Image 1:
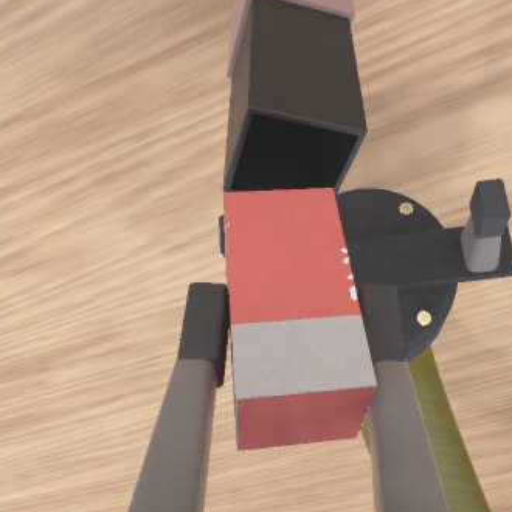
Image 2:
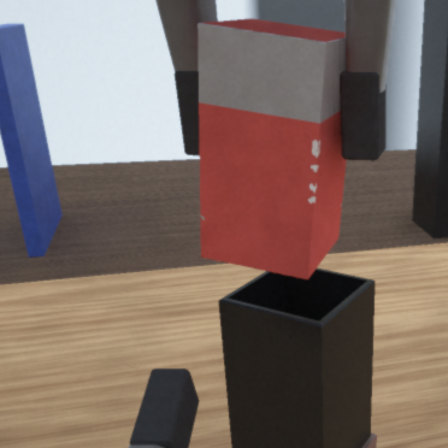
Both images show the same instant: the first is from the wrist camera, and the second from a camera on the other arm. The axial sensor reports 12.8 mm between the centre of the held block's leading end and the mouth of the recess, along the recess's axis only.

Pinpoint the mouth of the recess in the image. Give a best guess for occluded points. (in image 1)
[292, 163]
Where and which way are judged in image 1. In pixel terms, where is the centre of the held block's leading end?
[276, 224]
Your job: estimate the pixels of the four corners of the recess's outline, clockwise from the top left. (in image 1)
[253, 112], [359, 135], [325, 207], [229, 189]
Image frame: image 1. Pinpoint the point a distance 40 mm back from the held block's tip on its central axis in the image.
[298, 392]
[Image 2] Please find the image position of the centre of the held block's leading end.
[274, 247]
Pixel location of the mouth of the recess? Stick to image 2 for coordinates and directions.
[300, 289]
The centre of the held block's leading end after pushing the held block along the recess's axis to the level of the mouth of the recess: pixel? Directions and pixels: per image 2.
[276, 299]
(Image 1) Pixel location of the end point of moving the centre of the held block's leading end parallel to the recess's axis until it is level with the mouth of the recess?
[276, 184]
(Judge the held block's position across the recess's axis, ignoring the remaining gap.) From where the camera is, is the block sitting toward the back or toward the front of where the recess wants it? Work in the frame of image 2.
front
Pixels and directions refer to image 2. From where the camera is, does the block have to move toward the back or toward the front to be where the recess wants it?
back
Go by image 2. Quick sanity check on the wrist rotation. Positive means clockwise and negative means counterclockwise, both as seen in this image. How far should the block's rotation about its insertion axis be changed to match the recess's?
13°
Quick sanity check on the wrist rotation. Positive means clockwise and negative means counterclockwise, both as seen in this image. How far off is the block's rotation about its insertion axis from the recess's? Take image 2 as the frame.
-13°
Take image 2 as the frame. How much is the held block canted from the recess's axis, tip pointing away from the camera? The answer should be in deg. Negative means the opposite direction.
3
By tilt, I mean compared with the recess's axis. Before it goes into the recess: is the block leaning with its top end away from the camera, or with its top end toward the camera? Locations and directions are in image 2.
toward
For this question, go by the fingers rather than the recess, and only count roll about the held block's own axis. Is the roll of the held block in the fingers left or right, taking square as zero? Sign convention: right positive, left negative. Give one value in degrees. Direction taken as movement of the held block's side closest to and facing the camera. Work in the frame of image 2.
-3
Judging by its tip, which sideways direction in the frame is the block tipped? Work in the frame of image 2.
Left
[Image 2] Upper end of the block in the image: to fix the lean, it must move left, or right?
left
